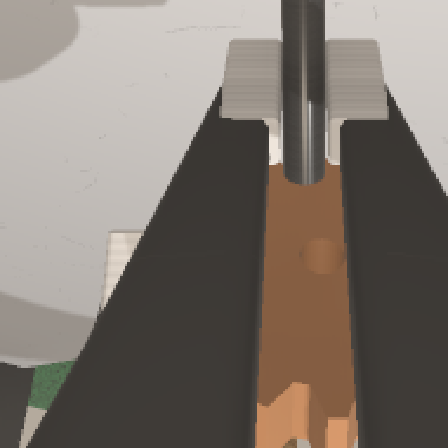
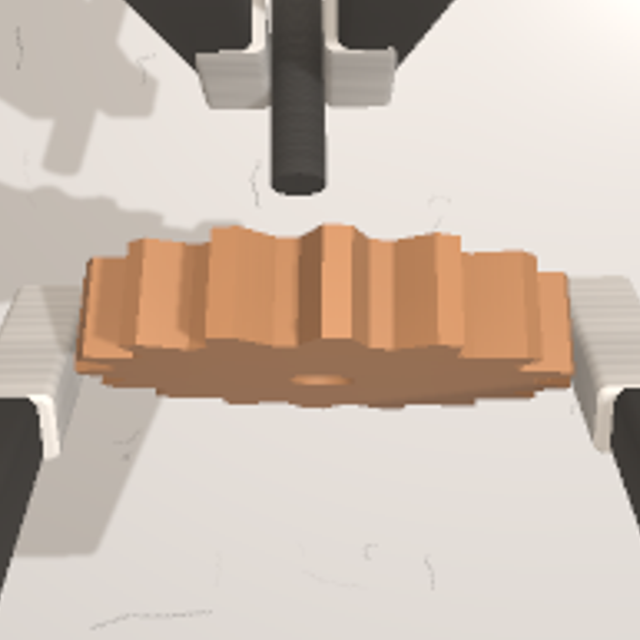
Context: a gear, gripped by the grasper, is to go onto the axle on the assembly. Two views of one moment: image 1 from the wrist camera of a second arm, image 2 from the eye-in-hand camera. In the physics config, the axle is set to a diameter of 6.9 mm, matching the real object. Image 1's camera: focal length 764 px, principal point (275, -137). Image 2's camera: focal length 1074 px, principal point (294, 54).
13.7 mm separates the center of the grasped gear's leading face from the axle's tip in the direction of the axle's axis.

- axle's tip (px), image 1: (304, 172)
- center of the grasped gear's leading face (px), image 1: (322, 255)
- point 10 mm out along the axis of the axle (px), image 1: (304, 226)
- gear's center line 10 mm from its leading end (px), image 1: (319, 304)
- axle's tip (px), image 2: (298, 184)
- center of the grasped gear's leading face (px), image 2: (323, 288)
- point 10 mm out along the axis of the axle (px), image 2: (299, 264)
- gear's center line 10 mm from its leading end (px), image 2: (322, 380)
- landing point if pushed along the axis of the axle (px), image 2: (321, 177)
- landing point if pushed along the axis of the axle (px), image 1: (321, 180)
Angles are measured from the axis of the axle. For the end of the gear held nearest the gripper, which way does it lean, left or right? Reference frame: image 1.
left
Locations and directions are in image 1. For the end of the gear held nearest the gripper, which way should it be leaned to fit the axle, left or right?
right
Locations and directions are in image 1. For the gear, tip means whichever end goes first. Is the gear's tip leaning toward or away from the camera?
It's leaning toward the camera.
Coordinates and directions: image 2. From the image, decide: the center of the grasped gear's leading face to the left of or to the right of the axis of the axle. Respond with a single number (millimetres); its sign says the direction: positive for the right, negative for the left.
+3
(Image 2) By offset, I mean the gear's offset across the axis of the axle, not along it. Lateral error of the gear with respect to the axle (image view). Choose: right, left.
Right
